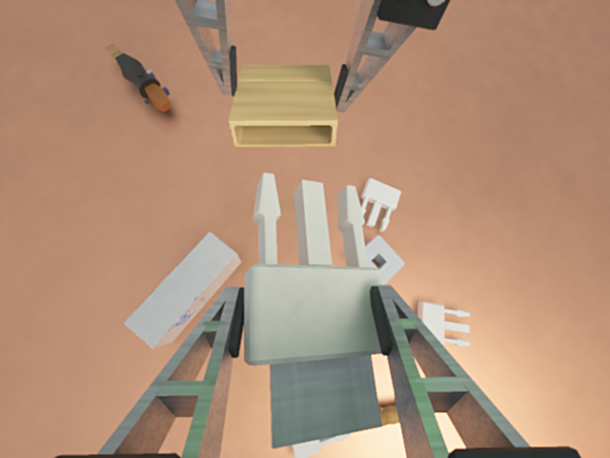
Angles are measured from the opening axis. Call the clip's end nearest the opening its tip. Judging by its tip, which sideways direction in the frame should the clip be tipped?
Right
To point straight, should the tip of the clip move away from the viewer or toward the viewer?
away
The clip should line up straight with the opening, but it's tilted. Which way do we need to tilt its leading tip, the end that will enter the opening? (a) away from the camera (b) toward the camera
a
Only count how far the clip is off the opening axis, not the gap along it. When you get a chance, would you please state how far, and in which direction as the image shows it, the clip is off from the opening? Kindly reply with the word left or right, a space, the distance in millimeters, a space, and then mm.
right 8 mm
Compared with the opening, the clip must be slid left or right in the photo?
Left
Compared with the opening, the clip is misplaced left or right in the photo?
Right
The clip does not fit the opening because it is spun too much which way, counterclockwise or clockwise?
clockwise
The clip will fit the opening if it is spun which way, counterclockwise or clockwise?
counterclockwise
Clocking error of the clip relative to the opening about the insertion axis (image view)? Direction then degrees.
CW 20 deg
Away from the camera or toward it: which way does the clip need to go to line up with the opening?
toward
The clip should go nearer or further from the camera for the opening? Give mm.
Nearer, 2 mm.
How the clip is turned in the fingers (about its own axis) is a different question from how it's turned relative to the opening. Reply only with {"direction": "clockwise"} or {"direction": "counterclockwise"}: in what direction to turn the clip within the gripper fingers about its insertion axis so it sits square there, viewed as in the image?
{"direction": "counterclockwise"}
